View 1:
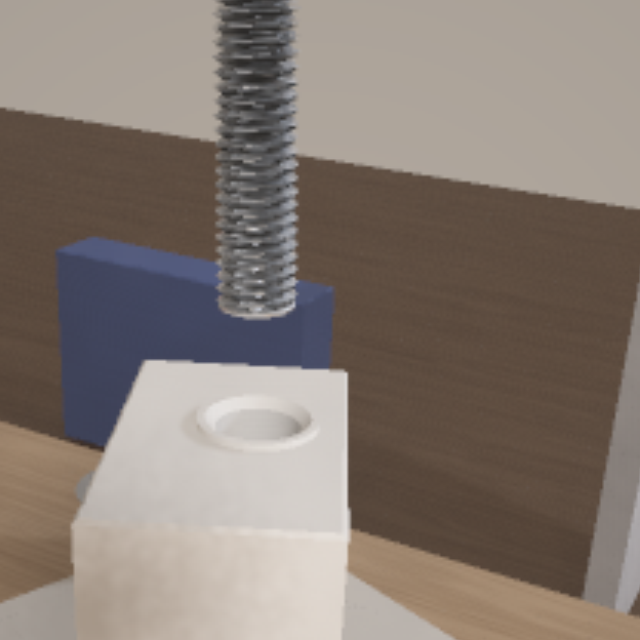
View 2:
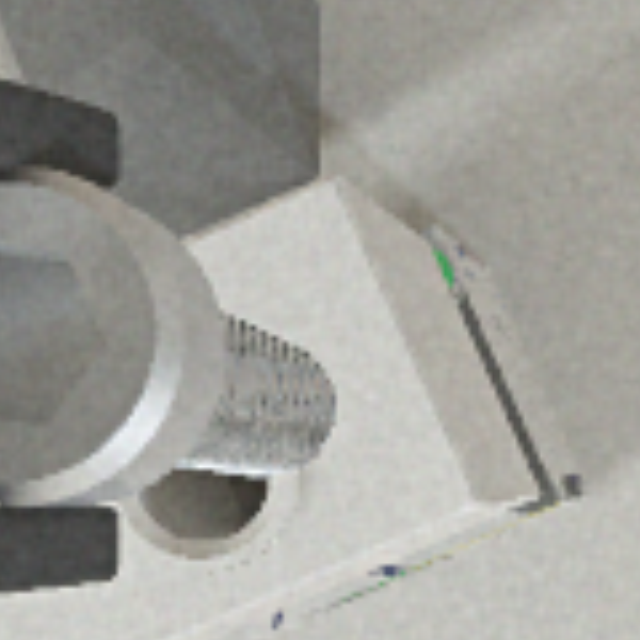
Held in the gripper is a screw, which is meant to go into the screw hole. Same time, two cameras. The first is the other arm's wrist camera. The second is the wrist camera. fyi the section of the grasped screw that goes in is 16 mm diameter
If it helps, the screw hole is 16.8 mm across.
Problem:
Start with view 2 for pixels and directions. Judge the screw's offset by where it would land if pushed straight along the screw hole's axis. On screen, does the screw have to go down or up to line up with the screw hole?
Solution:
Down
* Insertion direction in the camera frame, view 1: [-0.05, 0.91, 0.42]

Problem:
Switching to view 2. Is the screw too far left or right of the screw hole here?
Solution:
right

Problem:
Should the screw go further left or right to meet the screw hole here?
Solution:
left
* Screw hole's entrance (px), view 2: [198, 475]
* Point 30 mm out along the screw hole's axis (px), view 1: [263, 267]
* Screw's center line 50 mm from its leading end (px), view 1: [256, 43]
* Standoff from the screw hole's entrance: 17.4 mm
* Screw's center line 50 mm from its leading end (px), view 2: [145, 373]
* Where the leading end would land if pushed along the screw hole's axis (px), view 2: [301, 413]
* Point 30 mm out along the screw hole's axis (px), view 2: [126, 476]
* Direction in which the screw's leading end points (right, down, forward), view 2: [-0.01, 0.00, 1.00]
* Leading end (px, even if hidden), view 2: [269, 409]
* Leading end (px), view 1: [257, 306]

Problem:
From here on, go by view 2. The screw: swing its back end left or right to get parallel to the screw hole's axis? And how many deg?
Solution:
0°

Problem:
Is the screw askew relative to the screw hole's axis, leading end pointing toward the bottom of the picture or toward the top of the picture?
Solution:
Down

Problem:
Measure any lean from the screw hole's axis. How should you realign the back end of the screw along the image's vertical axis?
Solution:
Tilt it down
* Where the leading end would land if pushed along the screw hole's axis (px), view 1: [254, 386]
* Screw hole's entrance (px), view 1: [258, 417]
